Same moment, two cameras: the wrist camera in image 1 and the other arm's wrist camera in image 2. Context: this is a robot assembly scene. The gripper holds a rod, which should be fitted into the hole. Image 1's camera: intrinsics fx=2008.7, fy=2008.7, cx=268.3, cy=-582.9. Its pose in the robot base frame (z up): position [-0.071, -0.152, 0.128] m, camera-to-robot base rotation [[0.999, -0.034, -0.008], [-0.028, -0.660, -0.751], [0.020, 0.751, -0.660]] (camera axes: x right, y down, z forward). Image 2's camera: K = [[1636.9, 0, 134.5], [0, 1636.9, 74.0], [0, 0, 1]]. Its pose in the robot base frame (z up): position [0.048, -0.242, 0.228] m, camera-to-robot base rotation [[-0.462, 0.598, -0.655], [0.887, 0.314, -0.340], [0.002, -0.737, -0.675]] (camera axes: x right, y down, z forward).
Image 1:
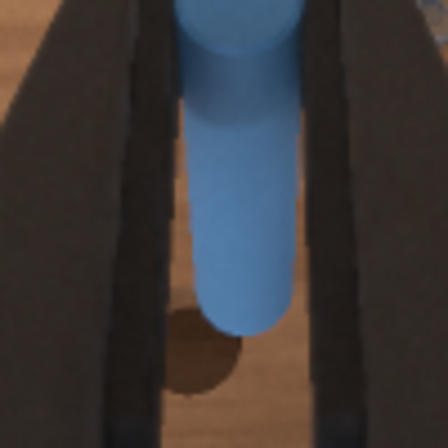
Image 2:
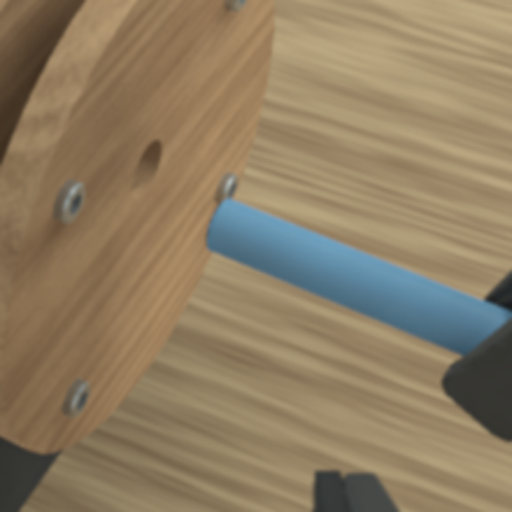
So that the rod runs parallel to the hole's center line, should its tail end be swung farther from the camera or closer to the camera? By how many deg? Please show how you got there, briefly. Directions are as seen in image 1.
If it were straight, the rod would be seen about 18° from end-on
It's seen about 18° from end-on
Its tail end leans 18 - 18 = 0°
=> 0°
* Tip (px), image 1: (244, 286)
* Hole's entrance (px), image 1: (189, 338)
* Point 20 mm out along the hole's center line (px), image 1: (181, 242)
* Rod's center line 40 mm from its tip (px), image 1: (239, 36)
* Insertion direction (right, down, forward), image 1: [0.00, 0.66, 0.75]
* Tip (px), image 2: (216, 223)
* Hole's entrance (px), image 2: (147, 168)
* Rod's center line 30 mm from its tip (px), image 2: (450, 319)
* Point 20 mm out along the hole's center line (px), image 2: (292, 227)
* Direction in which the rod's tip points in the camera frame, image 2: [-0.87, -0.33, 0.36]
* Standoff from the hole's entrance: 11.9 mm
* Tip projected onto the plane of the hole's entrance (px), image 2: (130, 188)
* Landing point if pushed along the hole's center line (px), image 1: (245, 341)
